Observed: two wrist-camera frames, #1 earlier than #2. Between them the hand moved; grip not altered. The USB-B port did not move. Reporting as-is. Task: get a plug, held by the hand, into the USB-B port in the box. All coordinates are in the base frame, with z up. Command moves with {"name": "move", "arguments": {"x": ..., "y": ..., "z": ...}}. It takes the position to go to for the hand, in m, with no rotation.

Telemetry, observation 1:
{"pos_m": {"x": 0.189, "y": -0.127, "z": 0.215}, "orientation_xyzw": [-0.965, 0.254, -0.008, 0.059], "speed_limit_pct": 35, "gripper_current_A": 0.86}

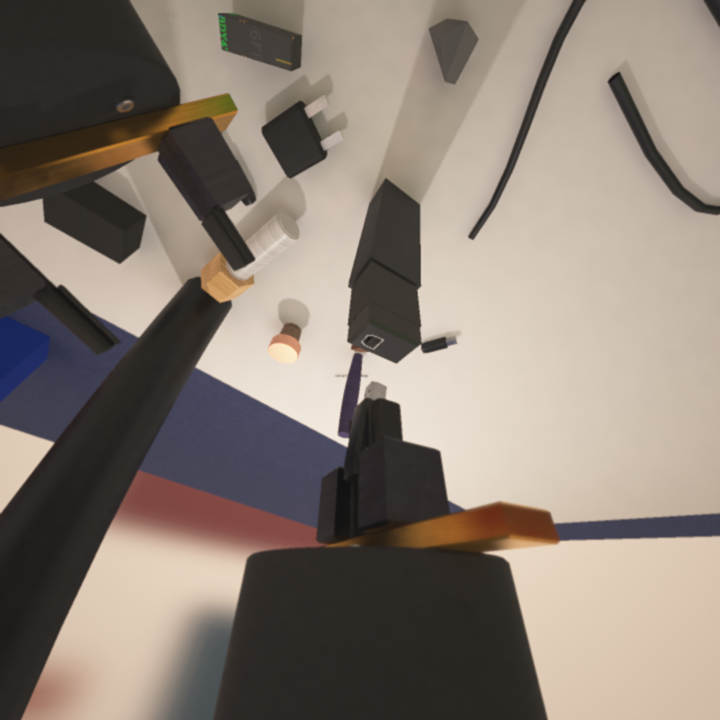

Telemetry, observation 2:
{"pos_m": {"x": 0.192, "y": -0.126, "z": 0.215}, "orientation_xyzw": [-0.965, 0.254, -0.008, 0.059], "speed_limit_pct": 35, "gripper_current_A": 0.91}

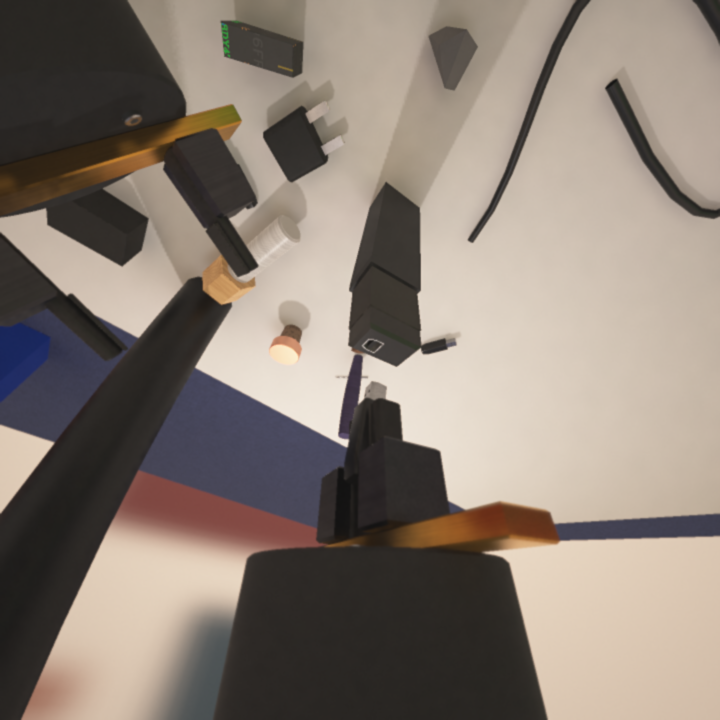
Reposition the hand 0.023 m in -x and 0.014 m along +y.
{"name": "move", "arguments": {"x": 0.169, "y": -0.112, "z": 0.215}}
